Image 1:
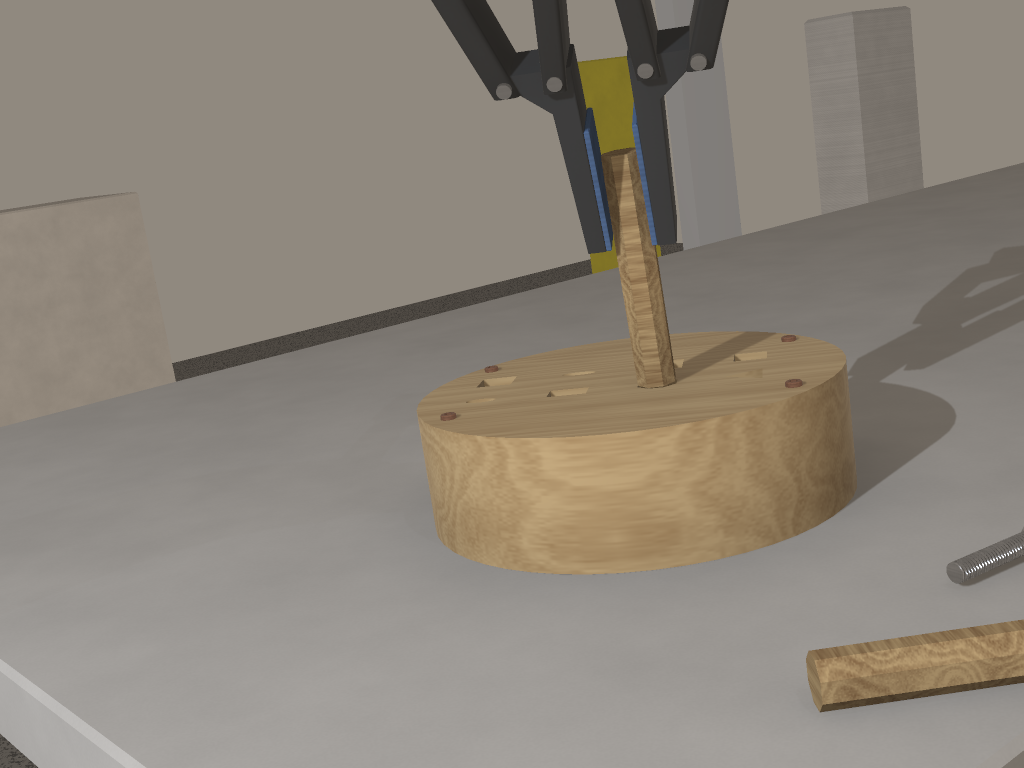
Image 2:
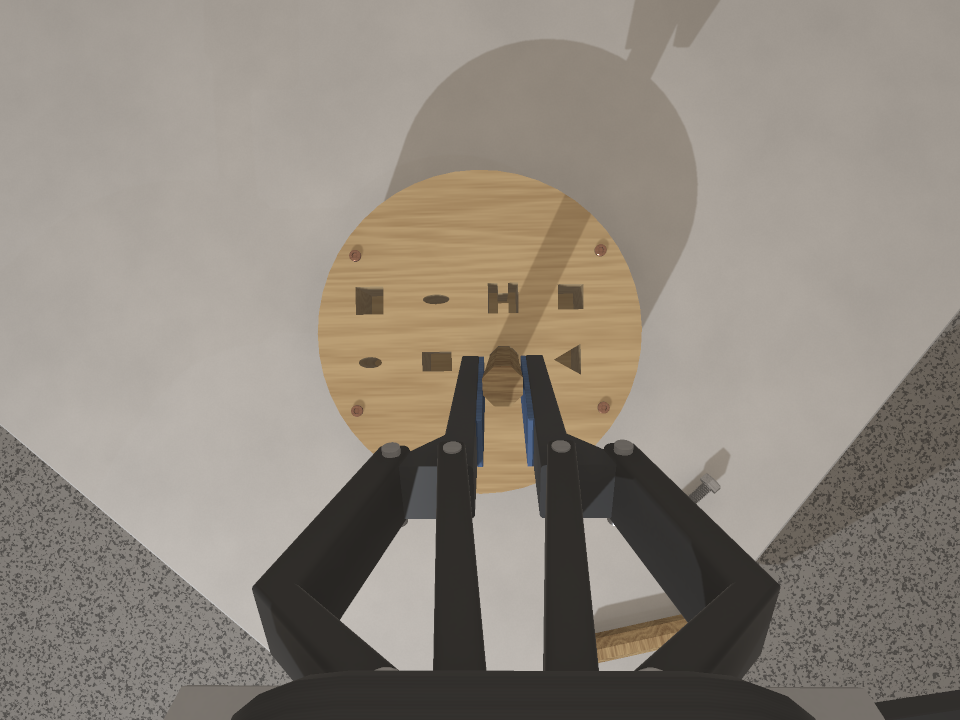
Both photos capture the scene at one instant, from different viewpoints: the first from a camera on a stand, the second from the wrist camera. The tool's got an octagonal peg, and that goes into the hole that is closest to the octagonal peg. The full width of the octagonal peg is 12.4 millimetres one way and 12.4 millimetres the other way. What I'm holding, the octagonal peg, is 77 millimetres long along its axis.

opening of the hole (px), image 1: [657, 383]
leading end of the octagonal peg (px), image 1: [656, 380]
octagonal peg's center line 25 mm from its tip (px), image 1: [645, 309]
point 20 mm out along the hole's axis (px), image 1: [650, 324]
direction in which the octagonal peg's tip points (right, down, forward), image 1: [0.18, 0.93, 0.31]
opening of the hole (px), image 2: [504, 360]
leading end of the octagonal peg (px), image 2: [504, 360]
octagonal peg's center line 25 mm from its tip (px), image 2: [503, 366]
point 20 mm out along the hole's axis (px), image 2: [504, 359]
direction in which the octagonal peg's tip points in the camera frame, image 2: [0.05, -0.10, 0.99]
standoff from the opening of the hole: 0.9 mm
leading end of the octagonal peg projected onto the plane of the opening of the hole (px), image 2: [503, 360]
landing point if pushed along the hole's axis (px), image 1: [657, 383]

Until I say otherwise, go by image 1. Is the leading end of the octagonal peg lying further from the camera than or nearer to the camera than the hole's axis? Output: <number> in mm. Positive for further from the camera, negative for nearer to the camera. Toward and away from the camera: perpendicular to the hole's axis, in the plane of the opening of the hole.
0.0

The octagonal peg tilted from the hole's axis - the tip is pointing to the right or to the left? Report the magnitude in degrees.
1.9 degrees right

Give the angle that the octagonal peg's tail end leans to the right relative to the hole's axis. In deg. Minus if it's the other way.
-1.9

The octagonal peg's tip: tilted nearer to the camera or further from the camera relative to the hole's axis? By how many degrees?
6.5 degrees further

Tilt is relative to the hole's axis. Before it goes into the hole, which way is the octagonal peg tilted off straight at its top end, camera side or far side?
Camera side

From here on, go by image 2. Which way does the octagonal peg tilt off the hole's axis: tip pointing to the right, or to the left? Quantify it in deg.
1.1 degrees right
